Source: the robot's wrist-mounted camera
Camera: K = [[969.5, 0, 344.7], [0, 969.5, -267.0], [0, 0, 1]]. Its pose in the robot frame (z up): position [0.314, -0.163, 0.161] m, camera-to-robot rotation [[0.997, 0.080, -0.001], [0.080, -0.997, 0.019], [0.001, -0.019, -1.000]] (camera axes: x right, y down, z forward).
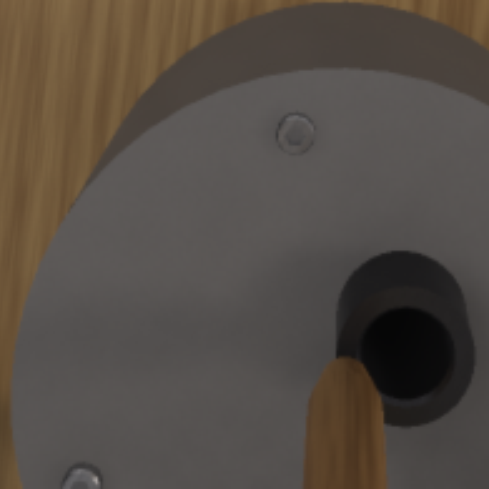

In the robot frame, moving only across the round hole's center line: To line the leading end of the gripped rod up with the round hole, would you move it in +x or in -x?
+x

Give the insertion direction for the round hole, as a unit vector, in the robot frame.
[0.00, 0.00, -1.00]

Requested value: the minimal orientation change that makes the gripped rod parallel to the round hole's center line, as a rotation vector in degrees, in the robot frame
[0, 0, 0]

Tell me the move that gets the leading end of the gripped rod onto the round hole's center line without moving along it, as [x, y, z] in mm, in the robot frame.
[7.2, 2.7, 0.0]

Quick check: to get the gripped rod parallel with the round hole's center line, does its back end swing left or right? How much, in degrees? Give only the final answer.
0.0 degrees

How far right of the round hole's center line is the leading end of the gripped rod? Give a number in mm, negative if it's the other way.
-7.5

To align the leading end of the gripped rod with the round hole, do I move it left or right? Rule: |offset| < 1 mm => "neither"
Right

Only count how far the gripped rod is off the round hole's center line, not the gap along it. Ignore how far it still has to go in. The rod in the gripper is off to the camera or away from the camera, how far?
Away from the camera, 1.7 mm.

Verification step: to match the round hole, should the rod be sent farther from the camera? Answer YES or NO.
NO
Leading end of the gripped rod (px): (344, 381)
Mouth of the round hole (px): (405, 356)
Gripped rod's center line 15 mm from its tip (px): (344, 475)
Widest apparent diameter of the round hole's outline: 92 px
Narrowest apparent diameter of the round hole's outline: 90 px
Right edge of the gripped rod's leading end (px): (369, 380)
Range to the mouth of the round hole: 14.0 cm
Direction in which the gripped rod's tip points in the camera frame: [0.00, 0.02, 1.00]
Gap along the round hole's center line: 1.4 mm
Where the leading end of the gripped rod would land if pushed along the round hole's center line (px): (344, 374)
